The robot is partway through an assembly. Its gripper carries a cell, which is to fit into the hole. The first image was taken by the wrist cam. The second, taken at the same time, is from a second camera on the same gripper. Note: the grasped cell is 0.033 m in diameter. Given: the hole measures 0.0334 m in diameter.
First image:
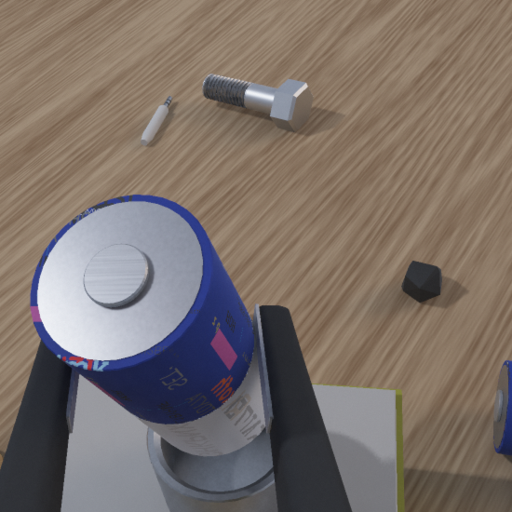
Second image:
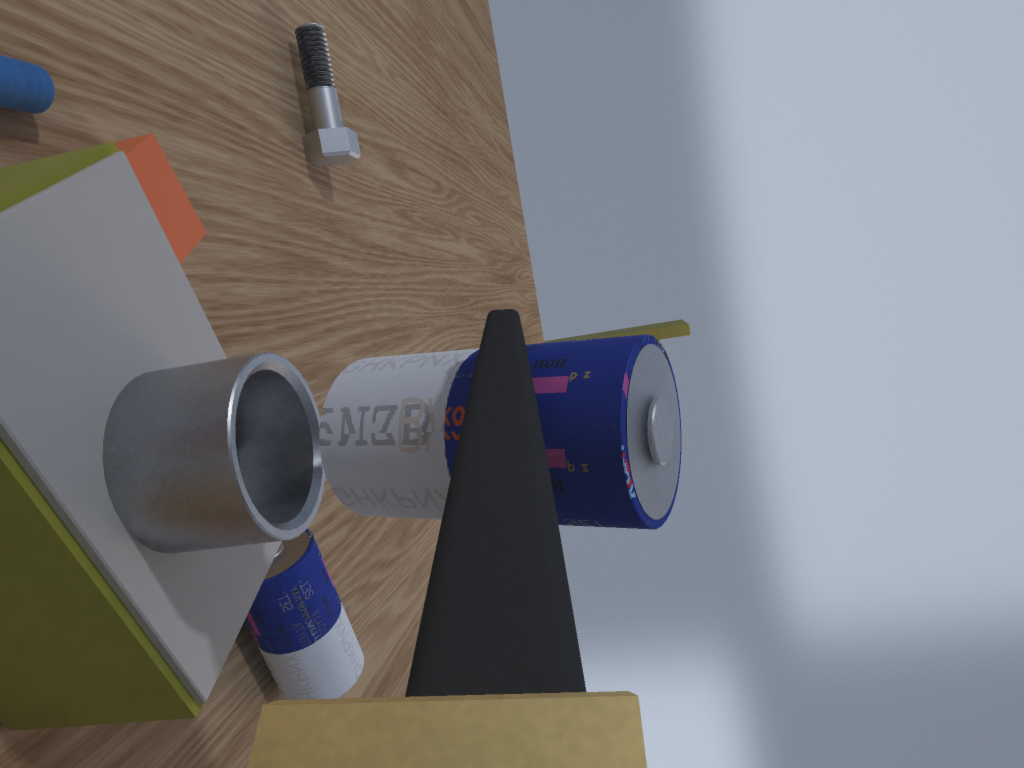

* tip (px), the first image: (211,388)
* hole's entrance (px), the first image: (220,430)
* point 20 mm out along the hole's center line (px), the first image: (211,386)
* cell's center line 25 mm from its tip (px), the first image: (181,352)
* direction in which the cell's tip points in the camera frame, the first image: [0.31, 0.43, 0.85]
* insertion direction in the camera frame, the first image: [0.17, 0.68, 0.71]
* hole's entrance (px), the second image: (283,444)
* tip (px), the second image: (373,436)
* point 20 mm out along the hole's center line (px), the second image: (370,432)
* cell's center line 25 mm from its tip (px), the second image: (475,434)
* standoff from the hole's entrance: 20.9 mm
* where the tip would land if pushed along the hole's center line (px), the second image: (282,449)
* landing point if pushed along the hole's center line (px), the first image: (221,434)

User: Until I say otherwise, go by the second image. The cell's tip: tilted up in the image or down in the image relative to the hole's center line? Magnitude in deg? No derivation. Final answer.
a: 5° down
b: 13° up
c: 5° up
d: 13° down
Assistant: c

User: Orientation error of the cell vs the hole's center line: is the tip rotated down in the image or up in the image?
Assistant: up

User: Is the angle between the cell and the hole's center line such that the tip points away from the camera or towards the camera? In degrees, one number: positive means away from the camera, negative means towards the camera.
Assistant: 18

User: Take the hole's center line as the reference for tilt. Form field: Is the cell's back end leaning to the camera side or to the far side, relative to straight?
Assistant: The back end leans 18° to the camera side.

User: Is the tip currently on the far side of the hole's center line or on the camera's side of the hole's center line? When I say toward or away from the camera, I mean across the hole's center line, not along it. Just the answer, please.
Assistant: camera's side

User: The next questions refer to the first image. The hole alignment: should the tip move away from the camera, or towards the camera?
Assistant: away

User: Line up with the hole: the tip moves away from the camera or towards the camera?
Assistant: away
